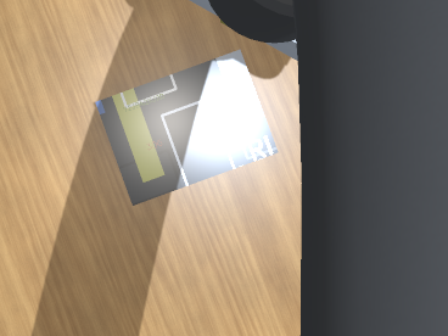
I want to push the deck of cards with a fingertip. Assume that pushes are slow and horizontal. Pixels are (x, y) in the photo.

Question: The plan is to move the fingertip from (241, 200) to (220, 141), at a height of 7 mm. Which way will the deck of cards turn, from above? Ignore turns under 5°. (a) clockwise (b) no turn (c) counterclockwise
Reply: c
